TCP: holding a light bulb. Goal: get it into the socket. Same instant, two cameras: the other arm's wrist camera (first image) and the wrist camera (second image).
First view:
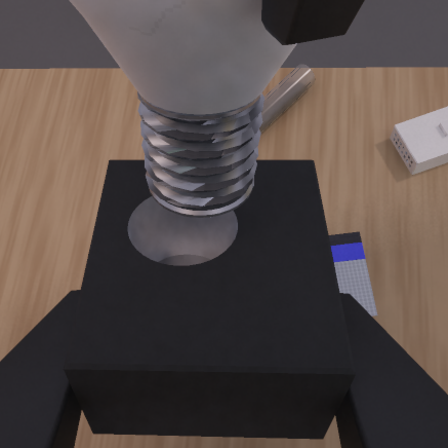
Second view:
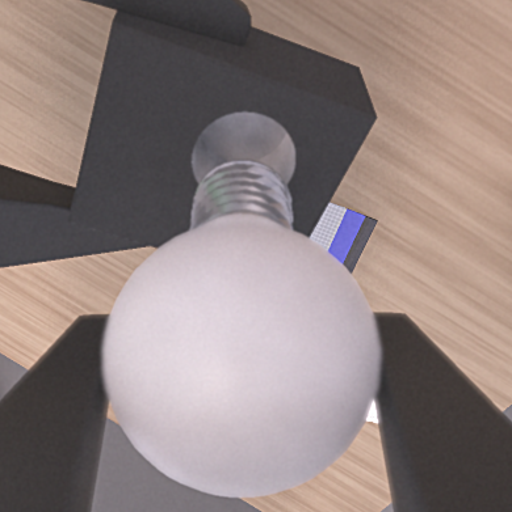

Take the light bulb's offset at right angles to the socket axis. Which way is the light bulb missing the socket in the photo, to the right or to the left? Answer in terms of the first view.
It's missing it to the right.
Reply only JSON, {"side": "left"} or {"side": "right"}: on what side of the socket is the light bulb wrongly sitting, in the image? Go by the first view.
{"side": "right"}
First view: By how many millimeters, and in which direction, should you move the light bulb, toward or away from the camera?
1 mm toward the camera
